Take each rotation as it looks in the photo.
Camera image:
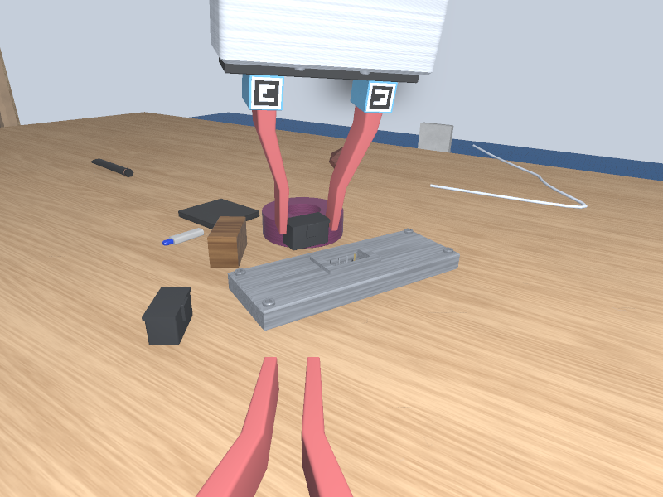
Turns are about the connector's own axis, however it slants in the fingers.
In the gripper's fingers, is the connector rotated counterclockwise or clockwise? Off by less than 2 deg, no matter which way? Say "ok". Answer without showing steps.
counterclockwise
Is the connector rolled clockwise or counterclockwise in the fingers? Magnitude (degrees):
counterclockwise, 14 deg
